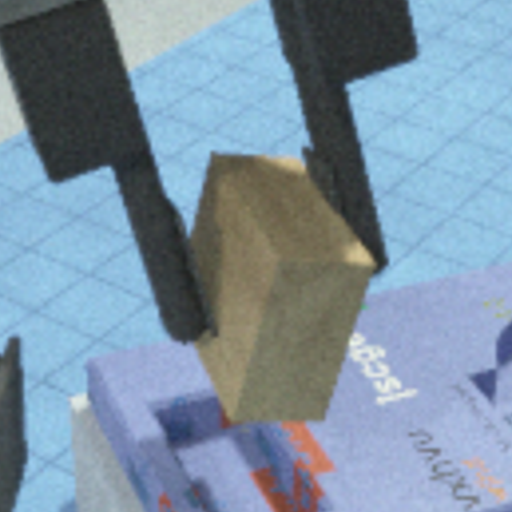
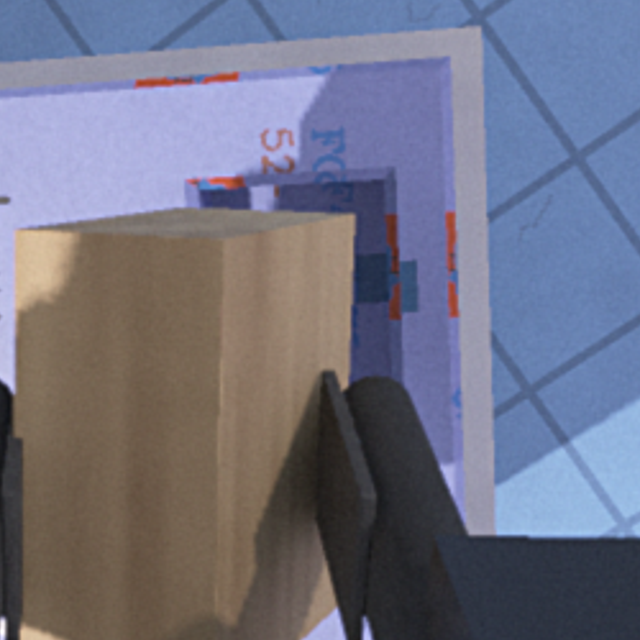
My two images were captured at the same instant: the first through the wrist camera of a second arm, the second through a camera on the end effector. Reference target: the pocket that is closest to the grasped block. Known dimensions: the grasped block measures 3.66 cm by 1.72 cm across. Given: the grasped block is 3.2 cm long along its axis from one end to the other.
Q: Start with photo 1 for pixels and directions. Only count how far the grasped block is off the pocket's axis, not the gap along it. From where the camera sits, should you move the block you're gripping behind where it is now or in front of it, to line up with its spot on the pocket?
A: In front
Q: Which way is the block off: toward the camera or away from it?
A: Away from the camera, 1 mm.
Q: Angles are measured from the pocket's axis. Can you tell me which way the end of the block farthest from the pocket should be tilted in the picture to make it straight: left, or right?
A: Left
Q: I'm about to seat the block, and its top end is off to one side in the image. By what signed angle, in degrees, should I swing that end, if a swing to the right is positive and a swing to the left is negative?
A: -13°
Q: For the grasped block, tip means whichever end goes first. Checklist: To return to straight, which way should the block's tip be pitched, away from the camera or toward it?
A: The tip should be pitched 4° away from the camera.
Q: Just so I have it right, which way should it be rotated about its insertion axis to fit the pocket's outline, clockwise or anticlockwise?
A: Anticlockwise
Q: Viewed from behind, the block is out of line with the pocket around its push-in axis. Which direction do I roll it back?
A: Counterclockwise
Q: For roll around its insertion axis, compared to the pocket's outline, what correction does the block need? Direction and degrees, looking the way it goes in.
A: Counterclockwise 4°
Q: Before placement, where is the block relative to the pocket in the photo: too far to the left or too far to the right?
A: It's too far to the right.
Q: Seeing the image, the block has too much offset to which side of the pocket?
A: The right
